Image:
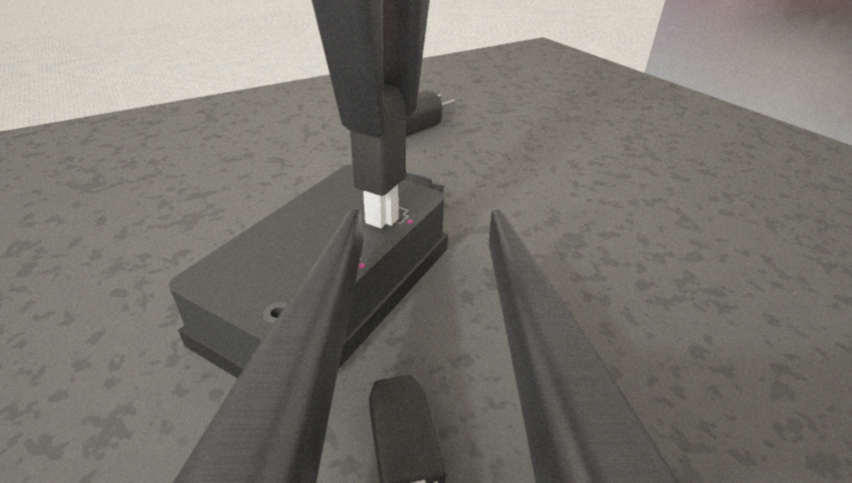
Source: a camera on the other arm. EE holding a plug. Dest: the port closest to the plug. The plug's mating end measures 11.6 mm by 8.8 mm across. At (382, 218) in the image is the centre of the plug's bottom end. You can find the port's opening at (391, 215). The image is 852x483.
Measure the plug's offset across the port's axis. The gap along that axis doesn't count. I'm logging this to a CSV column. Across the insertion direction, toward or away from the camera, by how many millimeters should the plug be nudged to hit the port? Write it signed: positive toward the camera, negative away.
-3.9

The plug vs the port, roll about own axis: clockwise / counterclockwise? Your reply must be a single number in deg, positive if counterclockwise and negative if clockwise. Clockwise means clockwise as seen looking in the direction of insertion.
2

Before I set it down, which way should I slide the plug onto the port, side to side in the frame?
Right

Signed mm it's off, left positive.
3.4 mm
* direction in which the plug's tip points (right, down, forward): [-0.02, 0.80, 0.60]
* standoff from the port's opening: 1.5 mm
